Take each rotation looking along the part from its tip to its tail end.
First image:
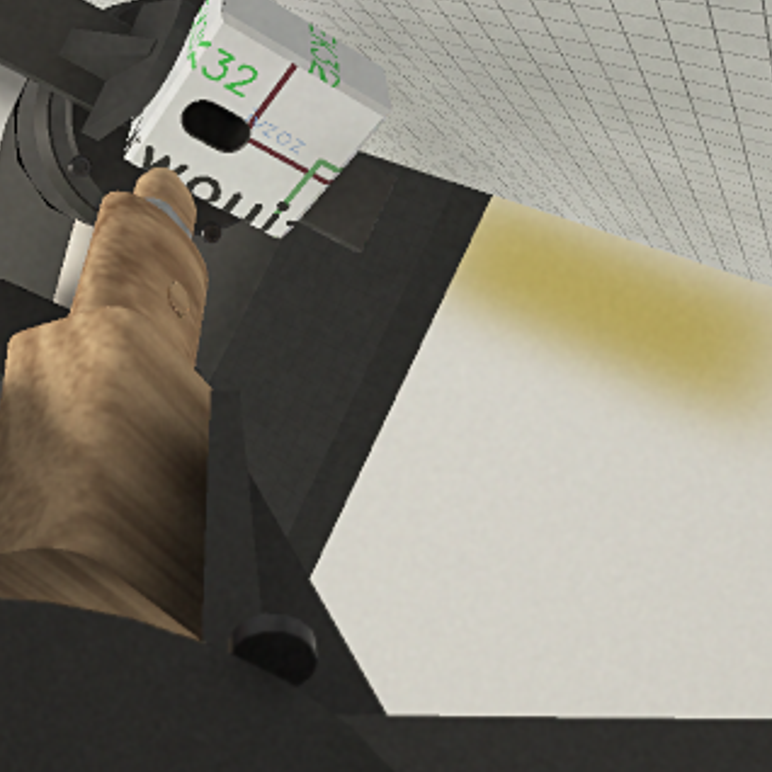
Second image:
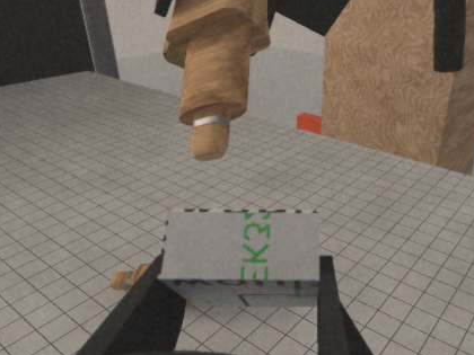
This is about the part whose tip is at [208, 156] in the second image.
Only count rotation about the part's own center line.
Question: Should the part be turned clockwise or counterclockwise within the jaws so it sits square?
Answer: Counterclockwise
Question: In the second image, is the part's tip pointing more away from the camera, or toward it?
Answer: Toward
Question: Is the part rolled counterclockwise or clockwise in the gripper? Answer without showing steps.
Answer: Clockwise
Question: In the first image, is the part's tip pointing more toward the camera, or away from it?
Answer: Away
